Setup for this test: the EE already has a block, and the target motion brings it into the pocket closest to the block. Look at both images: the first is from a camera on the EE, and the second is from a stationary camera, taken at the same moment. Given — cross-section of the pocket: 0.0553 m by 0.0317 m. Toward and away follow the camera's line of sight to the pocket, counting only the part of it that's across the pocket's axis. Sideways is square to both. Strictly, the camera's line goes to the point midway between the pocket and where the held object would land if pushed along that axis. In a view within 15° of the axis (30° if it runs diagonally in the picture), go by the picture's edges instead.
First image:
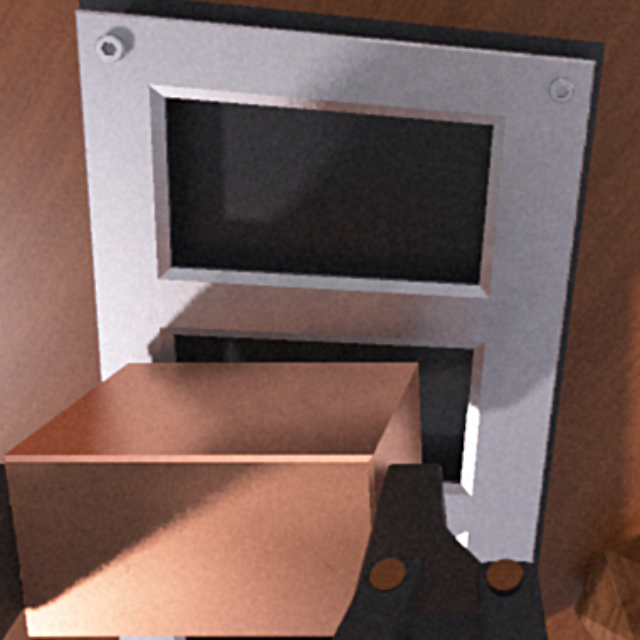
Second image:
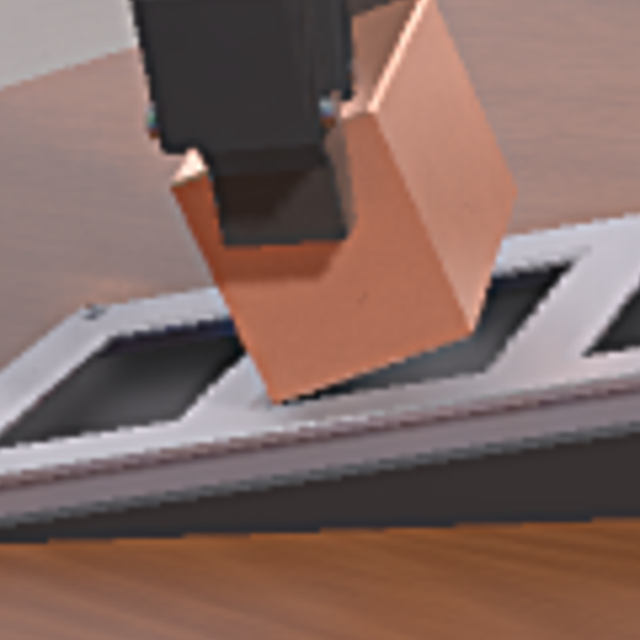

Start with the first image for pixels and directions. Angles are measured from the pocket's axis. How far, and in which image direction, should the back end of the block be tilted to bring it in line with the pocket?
9° to the right
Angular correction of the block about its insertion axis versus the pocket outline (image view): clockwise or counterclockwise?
clockwise
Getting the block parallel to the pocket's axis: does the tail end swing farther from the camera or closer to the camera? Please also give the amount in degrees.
6 degrees farther
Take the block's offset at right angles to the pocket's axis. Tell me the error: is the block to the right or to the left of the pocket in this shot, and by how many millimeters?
To the left, 6.7 millimeters
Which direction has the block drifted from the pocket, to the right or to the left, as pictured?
It has drifted to the left.
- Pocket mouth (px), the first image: [324, 415]
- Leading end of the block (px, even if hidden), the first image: [279, 435]
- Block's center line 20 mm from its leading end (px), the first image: [234, 497]
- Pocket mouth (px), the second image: [426, 324]
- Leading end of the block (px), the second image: [402, 296]
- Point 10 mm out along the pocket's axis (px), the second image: [409, 257]
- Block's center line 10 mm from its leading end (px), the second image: [373, 233]
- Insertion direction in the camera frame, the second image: [0.24, 0.94, 0.25]
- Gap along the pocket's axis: 6.4 mm
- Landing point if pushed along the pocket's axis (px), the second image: [413, 339]
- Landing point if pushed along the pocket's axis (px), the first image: [287, 415]
